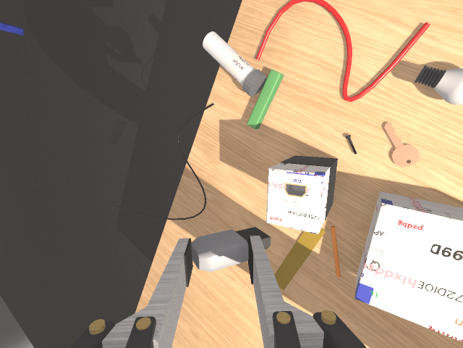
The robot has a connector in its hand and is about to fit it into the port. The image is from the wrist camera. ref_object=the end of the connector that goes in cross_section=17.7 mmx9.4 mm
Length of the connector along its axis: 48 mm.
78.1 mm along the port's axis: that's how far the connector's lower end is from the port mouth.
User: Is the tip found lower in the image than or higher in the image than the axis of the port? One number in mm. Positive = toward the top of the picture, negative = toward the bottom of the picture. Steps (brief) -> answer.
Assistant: Tip at (262, 238), port at (295, 190)
Gap along the axis ≈ 78.1 mm
Pushed straight in, it lands at (294, 203)
Its miss has a component of 13.4 px toward the bottom of the picture
Scale that way ≈ 1.01 px/mm
Offset = 13.4 / 1.01 = 13.3 mm
=> -13.3
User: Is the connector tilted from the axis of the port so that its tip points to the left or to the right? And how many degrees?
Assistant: 33° right
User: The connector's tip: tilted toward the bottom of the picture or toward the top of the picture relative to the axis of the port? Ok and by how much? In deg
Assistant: 0°
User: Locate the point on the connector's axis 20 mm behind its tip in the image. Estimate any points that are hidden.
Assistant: (236, 244)
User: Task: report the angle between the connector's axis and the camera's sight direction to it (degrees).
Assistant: 59
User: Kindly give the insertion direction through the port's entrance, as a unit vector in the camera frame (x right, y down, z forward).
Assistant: [0.50, -0.20, 0.84]
